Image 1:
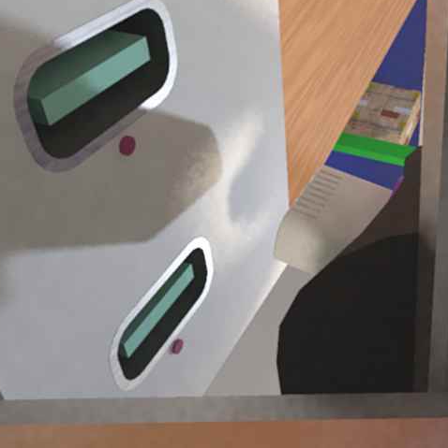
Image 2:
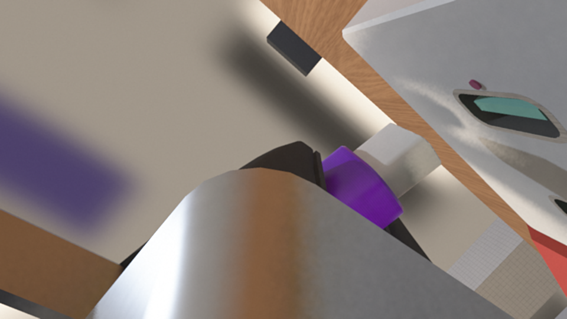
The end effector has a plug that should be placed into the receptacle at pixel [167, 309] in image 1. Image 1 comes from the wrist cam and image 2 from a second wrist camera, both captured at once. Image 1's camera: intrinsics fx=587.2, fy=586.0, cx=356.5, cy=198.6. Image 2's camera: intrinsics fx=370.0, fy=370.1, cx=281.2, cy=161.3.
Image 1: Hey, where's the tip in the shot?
(299, 209)
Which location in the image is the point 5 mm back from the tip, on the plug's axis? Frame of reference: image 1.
(331, 221)
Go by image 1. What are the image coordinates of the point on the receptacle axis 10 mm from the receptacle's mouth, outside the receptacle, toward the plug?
(239, 332)
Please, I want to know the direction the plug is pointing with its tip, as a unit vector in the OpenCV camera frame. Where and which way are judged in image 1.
[-0.93, -0.35, 0.12]
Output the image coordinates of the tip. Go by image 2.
(414, 141)
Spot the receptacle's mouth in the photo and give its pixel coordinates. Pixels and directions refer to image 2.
(503, 113)
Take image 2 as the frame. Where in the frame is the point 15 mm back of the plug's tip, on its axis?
(359, 184)
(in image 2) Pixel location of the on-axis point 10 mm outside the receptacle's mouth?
(459, 160)
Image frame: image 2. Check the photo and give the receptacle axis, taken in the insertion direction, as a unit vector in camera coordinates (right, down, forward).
[0.65, -0.75, -0.08]
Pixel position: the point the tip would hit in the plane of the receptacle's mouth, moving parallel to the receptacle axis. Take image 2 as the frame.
(441, 111)
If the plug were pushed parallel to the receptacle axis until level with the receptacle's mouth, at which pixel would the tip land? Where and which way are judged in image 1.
(245, 195)
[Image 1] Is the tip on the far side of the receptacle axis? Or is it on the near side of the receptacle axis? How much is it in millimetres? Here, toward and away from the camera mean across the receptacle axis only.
far side, 11.8 mm
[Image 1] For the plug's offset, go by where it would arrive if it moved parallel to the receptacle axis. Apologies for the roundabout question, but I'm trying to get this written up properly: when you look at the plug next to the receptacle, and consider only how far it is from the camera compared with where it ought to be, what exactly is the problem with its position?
It's too far from the camera
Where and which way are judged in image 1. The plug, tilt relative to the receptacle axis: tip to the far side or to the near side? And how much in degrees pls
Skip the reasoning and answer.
near side, 8.5°
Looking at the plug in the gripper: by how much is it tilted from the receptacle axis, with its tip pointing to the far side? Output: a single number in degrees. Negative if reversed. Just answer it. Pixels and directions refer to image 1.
-8.5
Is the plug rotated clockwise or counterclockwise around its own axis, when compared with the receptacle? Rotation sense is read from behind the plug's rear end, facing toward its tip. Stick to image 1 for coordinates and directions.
clockwise
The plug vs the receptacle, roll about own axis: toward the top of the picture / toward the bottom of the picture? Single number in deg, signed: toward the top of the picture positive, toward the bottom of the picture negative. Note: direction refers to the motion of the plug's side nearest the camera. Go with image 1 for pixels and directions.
4.5
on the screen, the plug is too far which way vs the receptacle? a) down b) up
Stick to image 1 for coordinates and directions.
b
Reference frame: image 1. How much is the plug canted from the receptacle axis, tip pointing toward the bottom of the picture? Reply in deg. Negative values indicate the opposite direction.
-5.8
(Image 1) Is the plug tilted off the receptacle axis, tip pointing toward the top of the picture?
yes
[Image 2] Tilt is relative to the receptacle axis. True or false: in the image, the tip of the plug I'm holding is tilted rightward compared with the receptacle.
True
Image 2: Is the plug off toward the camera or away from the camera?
away from the camera
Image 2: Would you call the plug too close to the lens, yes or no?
No
